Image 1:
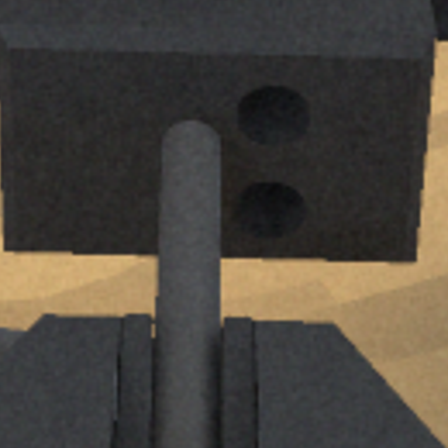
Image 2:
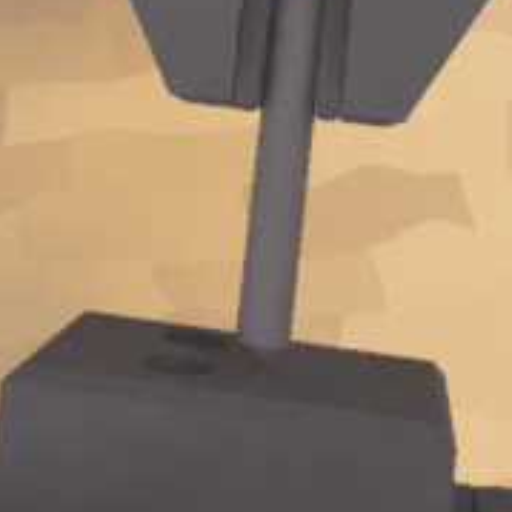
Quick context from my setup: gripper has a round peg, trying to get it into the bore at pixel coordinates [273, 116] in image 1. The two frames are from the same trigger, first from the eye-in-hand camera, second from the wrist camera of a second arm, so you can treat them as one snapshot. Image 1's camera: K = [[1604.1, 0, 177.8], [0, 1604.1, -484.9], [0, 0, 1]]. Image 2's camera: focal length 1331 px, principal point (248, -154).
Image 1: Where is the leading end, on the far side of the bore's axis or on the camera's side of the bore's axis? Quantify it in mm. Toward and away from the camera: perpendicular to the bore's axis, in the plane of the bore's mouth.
far side, 0.3 mm
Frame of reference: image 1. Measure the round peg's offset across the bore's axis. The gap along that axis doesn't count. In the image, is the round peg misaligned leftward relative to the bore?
Yes
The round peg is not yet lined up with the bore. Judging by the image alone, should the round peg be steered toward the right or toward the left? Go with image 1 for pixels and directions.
Toward the right
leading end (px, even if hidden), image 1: (191, 136)
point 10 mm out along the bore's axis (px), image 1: (277, 210)
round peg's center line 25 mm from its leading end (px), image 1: (186, 408)
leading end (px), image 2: (261, 351)
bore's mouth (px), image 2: (179, 365)
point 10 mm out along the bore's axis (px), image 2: (193, 243)
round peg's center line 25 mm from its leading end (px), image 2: (294, 54)
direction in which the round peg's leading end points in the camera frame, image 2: [-0.12, 0.98, -0.14]
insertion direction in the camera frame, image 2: [-0.12, 0.98, -0.14]
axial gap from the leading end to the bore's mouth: 2.0 mm
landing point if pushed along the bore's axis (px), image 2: (258, 375)
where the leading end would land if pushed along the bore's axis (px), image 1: (191, 118)
